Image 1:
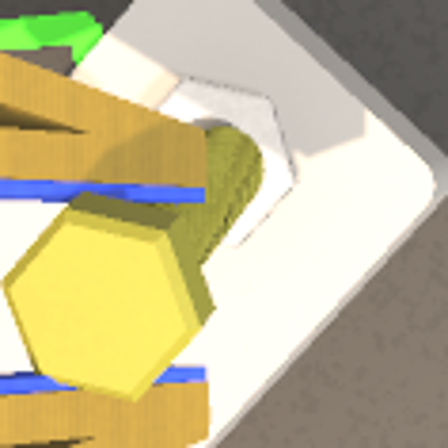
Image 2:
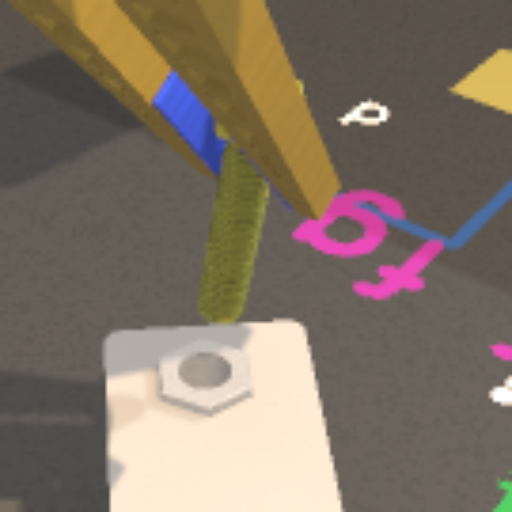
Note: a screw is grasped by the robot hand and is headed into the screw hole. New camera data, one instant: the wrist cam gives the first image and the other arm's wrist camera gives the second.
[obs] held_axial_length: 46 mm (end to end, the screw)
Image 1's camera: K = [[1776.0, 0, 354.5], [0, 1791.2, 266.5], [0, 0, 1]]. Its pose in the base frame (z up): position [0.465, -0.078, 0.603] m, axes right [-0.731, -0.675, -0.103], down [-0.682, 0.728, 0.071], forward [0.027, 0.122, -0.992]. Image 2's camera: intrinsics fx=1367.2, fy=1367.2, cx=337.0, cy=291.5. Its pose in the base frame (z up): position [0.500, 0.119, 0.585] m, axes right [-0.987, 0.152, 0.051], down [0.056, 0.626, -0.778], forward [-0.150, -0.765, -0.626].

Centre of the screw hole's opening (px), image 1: [208, 163]
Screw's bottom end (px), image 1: [224, 166]
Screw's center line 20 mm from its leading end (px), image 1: [179, 217]
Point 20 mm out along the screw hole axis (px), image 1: [167, 166]
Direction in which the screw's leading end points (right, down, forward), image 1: [0.12, -0.26, 0.96]
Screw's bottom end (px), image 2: [220, 307]
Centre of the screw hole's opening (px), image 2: [205, 370]
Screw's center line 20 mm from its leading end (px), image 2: [237, 221]
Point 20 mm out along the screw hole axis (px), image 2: [204, 278]
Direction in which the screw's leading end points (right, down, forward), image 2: [-0.19, 0.67, 0.71]
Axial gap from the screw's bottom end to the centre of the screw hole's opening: 11.8 mm
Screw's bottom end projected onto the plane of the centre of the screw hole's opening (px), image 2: [220, 360]
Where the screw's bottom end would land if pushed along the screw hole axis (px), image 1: [245, 164]
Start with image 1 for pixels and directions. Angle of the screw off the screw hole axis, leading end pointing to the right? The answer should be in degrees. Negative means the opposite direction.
1
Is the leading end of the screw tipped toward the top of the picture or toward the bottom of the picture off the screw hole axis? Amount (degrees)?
Up, 11°
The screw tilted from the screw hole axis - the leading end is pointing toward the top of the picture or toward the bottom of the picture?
Up
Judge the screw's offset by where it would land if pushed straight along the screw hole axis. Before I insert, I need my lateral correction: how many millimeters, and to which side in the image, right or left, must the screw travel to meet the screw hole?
3.7 mm, left
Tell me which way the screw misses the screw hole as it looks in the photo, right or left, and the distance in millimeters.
Right, 3.7 millimeters
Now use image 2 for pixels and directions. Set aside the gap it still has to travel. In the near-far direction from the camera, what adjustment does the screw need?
Move it nearer the camera.
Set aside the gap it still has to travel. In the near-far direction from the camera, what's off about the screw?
It's too far from the camera.
